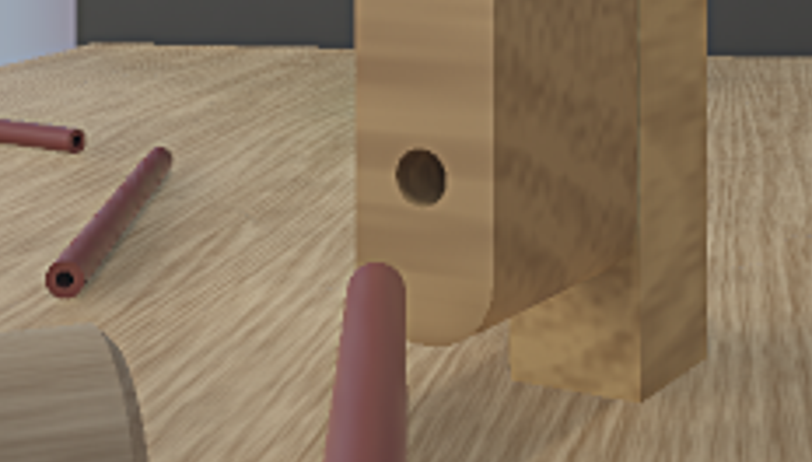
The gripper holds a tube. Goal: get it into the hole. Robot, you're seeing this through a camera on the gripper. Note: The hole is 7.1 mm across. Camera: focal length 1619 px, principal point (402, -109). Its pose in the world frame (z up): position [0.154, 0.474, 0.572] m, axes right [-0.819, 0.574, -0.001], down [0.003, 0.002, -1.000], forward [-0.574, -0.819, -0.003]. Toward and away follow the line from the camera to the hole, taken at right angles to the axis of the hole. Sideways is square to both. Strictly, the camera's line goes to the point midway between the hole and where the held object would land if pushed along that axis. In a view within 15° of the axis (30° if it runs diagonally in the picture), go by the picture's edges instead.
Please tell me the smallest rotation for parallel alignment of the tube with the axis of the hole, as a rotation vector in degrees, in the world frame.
[0, 0, -31]

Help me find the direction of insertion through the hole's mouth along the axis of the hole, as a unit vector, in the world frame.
[-0.92, -0.40, 0.00]

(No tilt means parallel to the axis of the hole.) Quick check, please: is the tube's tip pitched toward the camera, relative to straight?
No

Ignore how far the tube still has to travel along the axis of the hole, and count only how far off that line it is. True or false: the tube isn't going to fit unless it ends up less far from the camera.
True

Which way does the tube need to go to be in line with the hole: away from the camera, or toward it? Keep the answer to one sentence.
It needs to go toward the camera.

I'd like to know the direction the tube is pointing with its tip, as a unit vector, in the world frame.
[-0.57, -0.82, 0.00]

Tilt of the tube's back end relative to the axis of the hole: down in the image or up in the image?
down
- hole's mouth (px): (421, 178)
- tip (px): (376, 291)
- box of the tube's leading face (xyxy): [347, 262, 405, 321]
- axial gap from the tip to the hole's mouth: 9.3 mm
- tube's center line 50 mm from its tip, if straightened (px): (77, 411)
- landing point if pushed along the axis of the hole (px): (417, 275)
